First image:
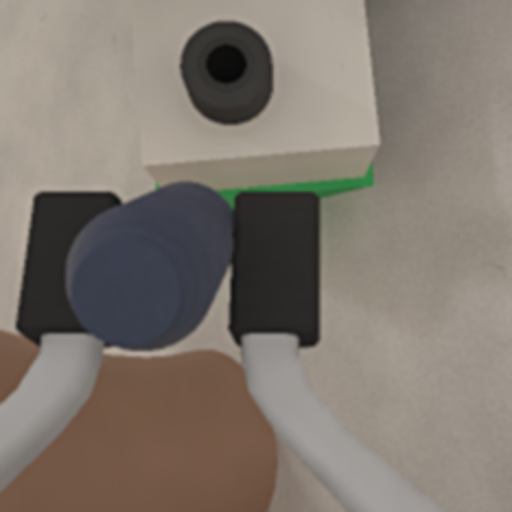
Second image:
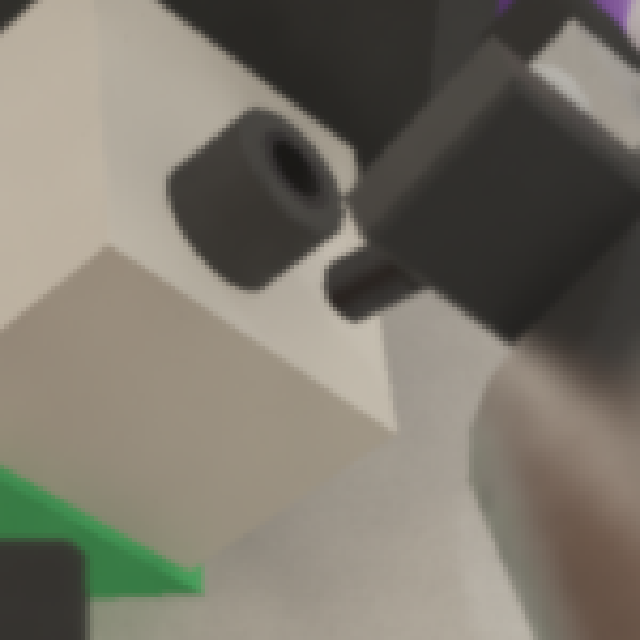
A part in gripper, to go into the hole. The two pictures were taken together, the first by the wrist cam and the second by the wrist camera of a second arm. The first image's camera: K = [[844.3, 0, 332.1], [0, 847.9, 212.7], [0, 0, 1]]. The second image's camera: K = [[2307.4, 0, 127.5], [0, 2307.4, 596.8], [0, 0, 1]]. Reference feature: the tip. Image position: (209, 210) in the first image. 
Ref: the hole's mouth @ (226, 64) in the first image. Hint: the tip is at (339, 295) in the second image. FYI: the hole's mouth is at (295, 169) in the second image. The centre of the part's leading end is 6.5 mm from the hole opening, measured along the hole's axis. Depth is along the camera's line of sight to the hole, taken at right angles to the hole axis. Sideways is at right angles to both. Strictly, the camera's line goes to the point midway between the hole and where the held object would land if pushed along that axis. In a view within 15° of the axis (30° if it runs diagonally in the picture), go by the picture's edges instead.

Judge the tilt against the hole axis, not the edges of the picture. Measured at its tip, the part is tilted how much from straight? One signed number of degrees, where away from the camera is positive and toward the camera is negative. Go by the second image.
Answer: +12°
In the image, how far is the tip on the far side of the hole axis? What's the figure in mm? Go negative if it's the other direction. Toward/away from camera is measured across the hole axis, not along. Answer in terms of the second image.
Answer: -23.1
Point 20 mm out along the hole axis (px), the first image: (217, 21)
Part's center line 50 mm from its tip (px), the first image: (161, 258)
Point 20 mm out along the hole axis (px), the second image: (444, 55)
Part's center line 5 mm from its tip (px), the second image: (378, 275)
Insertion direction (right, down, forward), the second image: [-0.69, 0.46, 0.56]
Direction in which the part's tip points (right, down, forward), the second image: [-0.66, 0.27, 0.70]
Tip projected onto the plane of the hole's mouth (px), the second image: (288, 331)
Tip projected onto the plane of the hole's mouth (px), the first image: (212, 216)
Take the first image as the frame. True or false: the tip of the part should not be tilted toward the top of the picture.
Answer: True
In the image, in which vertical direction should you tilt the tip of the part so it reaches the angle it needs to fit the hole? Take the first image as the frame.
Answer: Down
